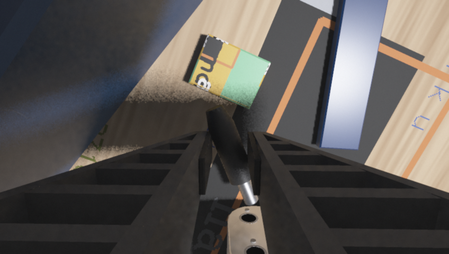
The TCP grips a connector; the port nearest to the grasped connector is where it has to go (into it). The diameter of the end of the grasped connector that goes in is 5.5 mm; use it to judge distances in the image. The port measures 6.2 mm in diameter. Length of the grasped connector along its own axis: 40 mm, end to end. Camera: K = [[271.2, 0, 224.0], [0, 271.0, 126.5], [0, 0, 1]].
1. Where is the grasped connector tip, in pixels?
(252, 202)

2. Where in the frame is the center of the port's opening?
(248, 217)

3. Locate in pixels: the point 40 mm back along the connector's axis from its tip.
(214, 109)

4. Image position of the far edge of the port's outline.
(248, 213)

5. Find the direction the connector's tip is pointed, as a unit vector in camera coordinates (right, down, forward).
[0.37, 0.91, 0.21]

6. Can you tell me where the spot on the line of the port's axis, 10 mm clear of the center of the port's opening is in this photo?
(249, 195)

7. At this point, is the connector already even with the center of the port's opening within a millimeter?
no

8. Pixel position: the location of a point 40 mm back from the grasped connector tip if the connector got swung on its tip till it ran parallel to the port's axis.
(256, 101)

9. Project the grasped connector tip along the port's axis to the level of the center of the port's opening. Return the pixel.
(251, 221)

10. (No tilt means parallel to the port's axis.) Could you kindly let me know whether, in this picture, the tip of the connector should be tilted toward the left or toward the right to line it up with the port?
The tip should be tilted toward the left.

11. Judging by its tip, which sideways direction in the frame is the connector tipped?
Right

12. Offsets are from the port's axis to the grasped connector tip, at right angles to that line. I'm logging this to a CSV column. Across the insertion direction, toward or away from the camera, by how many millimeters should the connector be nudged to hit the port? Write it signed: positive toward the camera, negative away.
-2.4

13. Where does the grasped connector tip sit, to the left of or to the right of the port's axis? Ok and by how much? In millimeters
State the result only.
right, 1.2 mm

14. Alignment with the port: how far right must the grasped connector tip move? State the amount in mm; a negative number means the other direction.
-1.2

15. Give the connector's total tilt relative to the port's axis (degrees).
22°
